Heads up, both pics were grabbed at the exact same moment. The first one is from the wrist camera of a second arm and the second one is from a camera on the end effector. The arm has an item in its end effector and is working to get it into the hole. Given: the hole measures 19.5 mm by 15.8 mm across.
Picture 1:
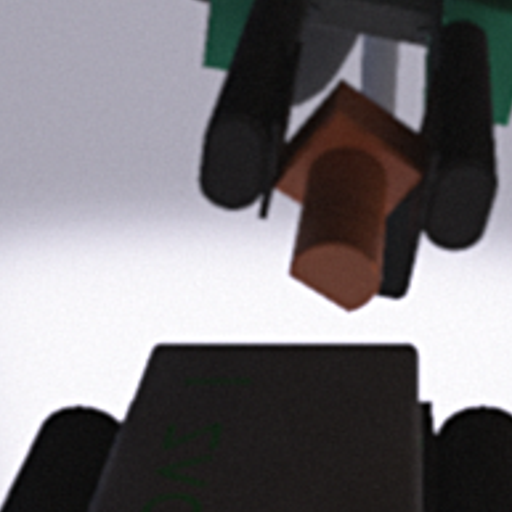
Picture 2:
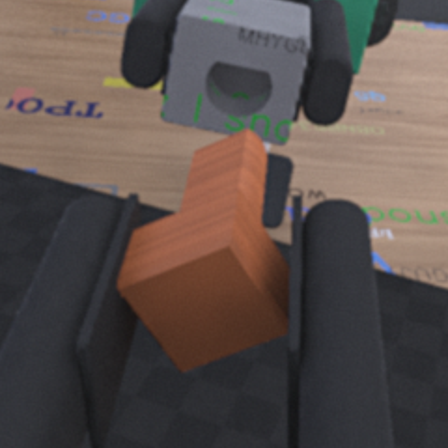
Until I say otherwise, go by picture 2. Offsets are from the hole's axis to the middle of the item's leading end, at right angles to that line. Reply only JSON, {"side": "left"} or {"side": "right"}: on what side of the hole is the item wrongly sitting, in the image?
{"side": "right"}
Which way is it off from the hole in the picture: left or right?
Right
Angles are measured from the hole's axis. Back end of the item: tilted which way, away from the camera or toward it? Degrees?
Away from the camera, 7°
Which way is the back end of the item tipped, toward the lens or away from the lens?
Away from the lens
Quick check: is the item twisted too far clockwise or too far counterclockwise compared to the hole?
counterclockwise
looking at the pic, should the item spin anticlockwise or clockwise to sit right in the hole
clockwise
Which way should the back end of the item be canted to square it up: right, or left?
It should be canted left.
